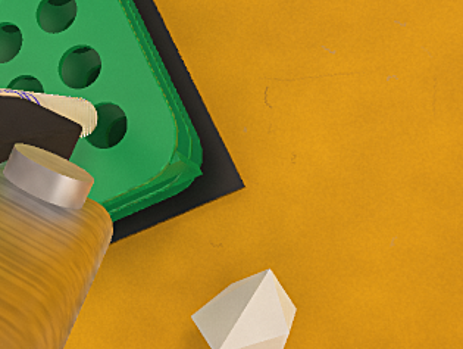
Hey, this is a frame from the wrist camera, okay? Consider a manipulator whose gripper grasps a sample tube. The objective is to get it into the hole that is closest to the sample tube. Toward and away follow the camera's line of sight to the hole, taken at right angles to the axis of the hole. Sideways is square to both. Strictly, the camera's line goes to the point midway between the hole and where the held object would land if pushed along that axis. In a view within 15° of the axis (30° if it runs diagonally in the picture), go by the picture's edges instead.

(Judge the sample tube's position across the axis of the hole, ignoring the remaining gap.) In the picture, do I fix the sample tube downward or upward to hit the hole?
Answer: Fix it upward in the picture.
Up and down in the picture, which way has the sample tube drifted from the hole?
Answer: Down
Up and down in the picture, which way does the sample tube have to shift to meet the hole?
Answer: Up
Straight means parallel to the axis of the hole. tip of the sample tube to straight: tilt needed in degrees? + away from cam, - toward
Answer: -10°
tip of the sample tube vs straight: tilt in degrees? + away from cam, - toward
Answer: +10°
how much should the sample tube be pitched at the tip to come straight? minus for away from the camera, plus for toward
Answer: +10°
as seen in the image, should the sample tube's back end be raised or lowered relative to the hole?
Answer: it should be raised.
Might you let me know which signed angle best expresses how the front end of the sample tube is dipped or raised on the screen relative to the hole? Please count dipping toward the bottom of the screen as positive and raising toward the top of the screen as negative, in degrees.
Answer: -7°
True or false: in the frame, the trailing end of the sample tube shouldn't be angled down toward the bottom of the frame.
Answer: True
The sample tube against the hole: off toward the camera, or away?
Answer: away
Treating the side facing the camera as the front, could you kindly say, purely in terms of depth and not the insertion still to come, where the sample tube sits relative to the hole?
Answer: Behind it
